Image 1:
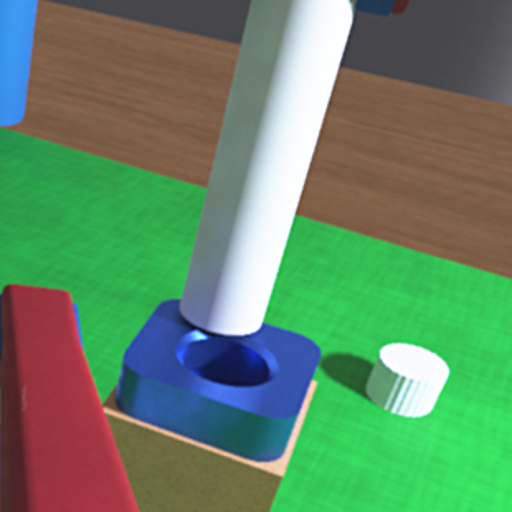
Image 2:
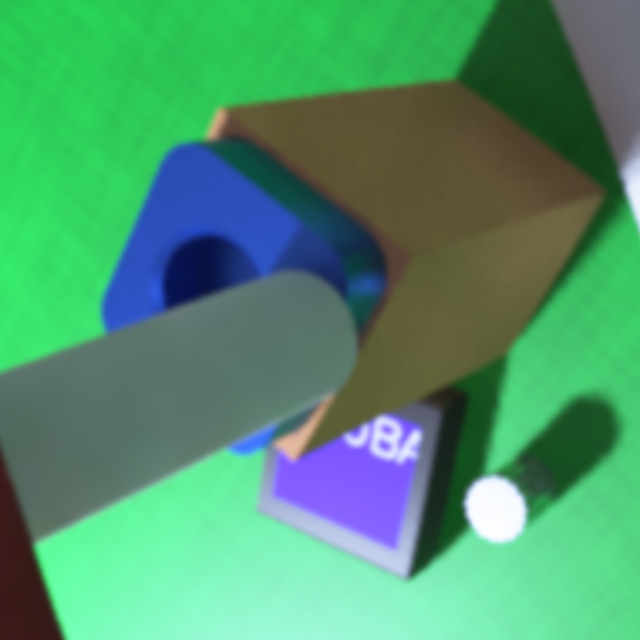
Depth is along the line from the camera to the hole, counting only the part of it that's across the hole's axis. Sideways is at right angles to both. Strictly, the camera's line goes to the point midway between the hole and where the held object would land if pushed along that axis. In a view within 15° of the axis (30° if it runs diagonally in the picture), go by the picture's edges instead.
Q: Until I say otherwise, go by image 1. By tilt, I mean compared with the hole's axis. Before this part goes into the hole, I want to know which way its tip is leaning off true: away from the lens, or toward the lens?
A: Toward the lens

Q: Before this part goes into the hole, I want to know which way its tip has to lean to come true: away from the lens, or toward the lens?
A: Away from the lens

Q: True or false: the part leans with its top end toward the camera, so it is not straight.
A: False

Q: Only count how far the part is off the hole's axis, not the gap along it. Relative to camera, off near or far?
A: Far

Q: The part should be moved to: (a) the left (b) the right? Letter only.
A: b

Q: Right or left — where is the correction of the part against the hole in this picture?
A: Right
